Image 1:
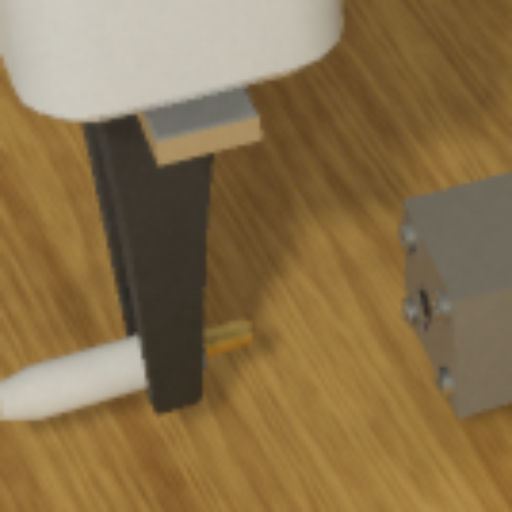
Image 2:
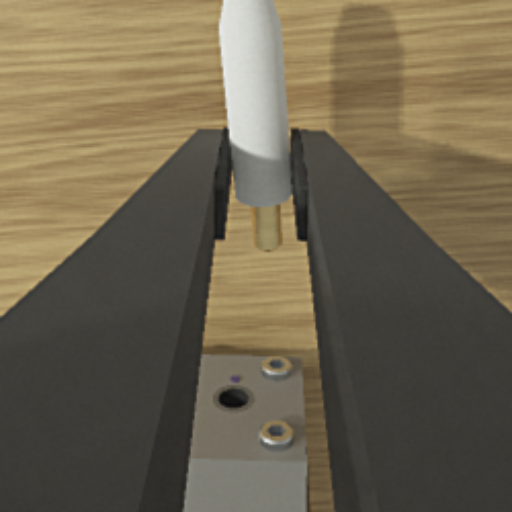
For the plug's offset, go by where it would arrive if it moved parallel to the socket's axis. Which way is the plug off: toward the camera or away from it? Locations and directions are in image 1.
Away from the camera, 4.9 mm.

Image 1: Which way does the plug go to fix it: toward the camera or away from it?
Toward the camera, 4.9 mm.

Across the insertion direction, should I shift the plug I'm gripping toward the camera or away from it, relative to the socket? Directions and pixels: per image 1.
I should shift it toward the camera.

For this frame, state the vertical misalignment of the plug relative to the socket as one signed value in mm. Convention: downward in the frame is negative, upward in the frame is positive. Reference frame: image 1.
+4.6 mm

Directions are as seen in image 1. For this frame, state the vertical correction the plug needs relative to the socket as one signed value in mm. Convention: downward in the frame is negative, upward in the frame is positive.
-4.6 mm

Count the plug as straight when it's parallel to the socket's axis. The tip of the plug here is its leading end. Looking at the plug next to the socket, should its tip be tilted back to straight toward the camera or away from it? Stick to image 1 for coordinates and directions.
Its tip should be tilted back toward the camera.

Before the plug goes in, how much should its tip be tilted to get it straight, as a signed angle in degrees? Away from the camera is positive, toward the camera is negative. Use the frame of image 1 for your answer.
-6°
